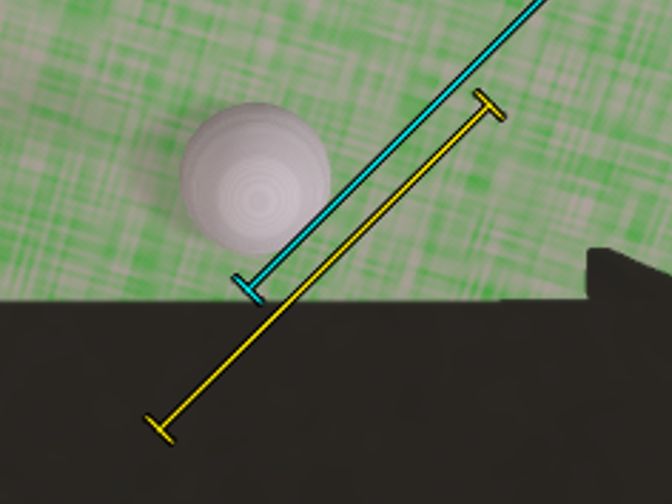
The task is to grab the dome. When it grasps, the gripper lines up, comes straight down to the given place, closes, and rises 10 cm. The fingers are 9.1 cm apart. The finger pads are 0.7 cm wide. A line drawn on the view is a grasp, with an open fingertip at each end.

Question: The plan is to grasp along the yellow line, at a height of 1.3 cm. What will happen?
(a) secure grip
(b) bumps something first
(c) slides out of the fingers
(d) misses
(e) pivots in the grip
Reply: d
